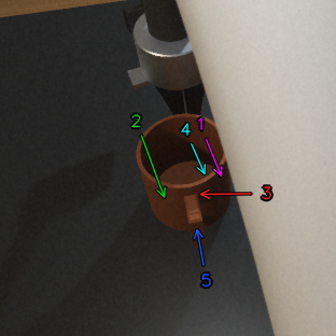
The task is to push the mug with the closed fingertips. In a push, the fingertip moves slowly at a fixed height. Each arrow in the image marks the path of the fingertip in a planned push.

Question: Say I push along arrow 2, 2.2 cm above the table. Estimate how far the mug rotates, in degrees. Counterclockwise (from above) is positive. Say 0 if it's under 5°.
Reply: 22
